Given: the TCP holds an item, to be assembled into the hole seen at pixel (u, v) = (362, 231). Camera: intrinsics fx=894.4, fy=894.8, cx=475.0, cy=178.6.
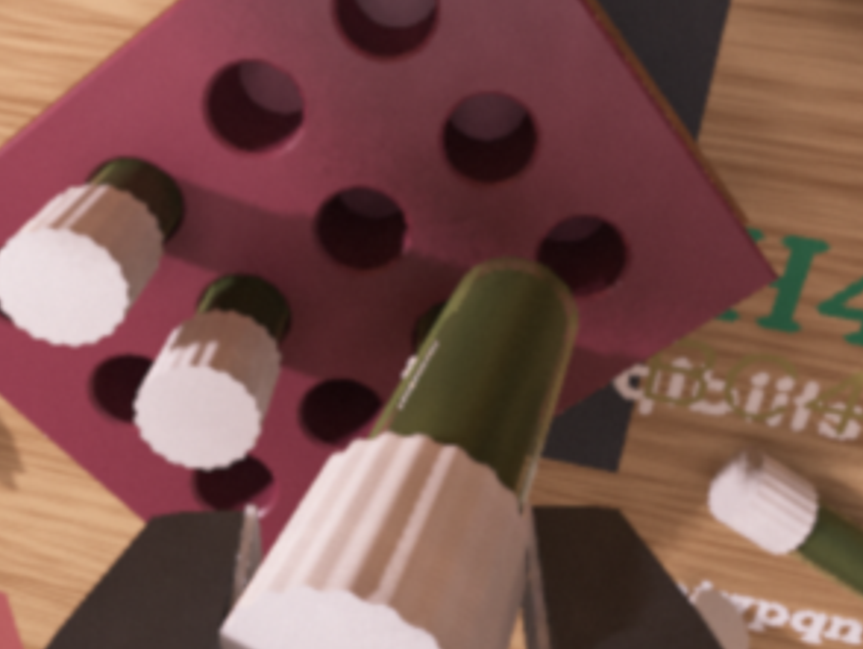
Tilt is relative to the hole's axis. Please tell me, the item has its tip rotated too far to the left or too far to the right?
Too far to the right.
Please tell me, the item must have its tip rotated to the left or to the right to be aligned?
To the left.
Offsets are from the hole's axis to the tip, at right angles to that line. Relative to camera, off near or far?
Near
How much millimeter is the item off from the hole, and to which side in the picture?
21.1 mm to the right
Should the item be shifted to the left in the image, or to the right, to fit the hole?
It should be shifted to the left.
